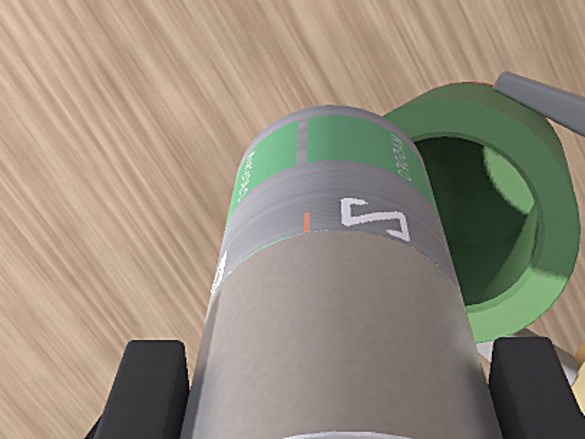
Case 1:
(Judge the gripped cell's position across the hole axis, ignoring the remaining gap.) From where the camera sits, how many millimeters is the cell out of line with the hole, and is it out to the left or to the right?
17.4 mm, to the left

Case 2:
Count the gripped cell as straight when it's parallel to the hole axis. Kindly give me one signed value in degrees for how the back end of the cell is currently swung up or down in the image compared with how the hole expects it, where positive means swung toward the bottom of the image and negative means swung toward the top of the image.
+18.9°

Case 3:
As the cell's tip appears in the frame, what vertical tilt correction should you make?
Tip tilted down

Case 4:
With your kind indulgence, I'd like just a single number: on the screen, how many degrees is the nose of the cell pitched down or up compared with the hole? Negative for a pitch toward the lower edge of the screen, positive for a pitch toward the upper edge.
+18.9°

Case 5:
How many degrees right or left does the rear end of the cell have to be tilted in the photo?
16.9° left.

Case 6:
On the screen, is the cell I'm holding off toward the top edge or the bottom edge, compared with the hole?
top

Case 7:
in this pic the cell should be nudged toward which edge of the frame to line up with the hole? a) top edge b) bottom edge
b

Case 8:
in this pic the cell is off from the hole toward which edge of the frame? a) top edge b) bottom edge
a
